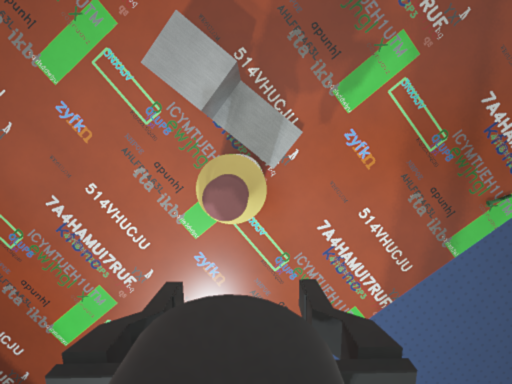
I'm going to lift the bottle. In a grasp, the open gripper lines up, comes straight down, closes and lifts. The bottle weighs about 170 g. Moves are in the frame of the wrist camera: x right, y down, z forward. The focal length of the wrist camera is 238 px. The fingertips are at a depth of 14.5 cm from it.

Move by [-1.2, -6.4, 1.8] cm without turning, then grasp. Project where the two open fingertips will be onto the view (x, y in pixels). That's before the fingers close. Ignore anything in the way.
[175, 190] and [277, 188]

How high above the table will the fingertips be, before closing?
10.8 cm

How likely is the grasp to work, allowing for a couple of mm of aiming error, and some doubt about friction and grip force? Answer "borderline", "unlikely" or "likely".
likely

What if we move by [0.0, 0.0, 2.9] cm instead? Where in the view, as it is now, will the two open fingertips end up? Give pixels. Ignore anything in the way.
[196, 277] and [291, 275]

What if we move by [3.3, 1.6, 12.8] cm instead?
[246, 260] and [307, 259]

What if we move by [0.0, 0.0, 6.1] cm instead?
[205, 264] and [286, 262]

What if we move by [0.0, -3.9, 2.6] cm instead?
[194, 225] and [292, 223]
